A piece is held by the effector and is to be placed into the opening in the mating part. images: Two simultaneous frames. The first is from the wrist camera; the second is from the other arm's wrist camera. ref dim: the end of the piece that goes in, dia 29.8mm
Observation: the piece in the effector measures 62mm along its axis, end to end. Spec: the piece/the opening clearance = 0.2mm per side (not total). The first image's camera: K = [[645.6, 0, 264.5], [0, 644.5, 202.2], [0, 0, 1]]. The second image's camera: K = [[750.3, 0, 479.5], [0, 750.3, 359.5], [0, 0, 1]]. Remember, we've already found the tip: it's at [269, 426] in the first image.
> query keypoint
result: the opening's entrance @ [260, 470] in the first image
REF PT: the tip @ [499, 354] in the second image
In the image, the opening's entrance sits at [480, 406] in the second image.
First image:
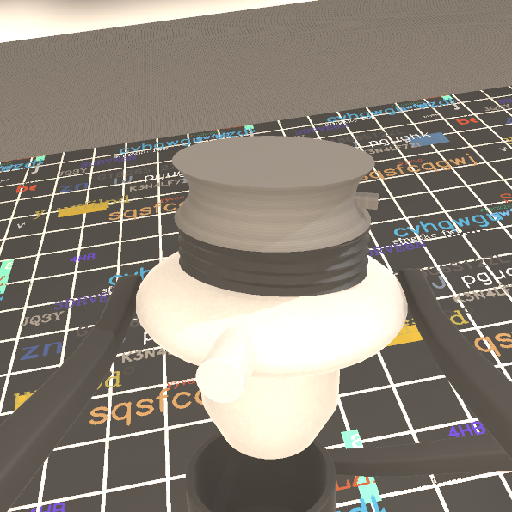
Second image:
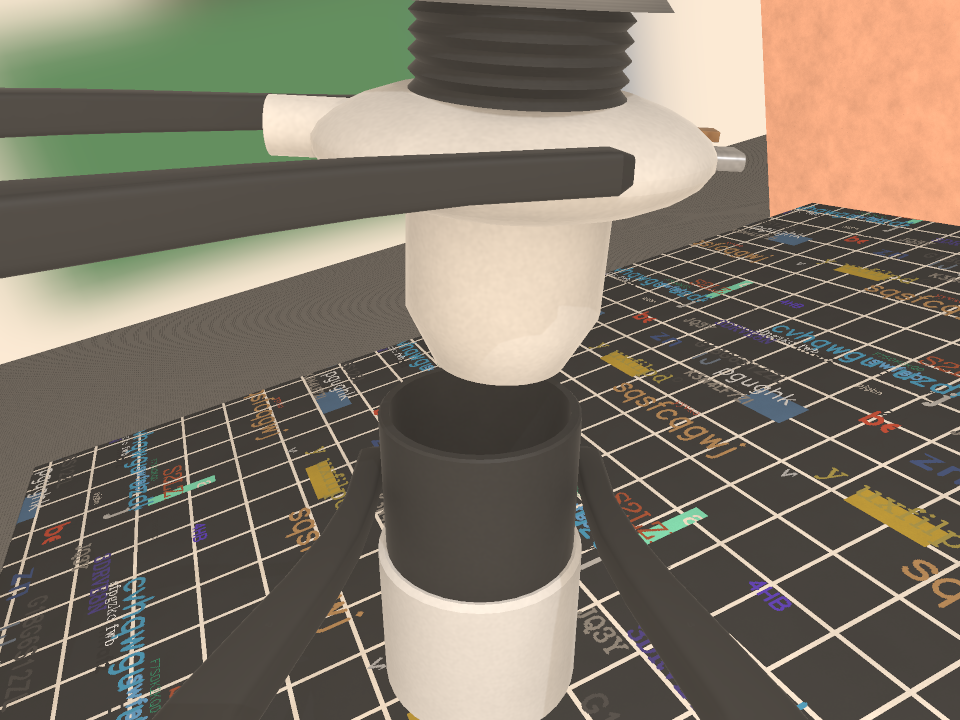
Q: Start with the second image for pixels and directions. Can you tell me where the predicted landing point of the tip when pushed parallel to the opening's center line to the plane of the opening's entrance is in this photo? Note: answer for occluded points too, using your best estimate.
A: [498, 410]

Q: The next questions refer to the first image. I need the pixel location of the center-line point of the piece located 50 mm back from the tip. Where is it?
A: [272, 215]

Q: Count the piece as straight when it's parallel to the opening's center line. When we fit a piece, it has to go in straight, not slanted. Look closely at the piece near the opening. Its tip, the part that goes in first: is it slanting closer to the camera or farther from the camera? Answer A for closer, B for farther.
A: A

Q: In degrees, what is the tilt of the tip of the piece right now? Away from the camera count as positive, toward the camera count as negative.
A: -2.3°

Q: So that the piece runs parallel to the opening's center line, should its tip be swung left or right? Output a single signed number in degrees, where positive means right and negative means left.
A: 2.0

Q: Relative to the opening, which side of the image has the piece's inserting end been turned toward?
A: Left

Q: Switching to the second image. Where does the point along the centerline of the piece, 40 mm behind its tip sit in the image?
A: [516, 88]

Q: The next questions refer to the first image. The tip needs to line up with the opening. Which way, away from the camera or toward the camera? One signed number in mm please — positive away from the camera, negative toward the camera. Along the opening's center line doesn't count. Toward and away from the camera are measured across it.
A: -2.5

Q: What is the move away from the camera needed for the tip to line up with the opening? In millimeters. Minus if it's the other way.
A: -2.5

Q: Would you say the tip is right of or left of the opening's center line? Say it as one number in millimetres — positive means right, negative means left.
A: 2.3

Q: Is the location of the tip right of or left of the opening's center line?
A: right

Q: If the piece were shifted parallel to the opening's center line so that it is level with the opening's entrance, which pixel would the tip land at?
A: [270, 462]

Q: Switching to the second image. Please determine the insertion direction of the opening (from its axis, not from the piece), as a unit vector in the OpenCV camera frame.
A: [0.00, 0.91, 0.42]

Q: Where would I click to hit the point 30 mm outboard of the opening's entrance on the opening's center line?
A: [480, 229]

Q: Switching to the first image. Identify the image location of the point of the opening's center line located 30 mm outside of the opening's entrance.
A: [256, 357]
